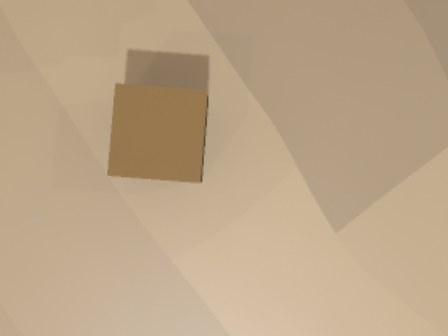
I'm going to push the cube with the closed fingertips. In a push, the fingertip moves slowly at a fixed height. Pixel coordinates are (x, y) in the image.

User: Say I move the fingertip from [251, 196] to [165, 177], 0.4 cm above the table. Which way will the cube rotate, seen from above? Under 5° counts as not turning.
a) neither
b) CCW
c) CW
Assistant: c
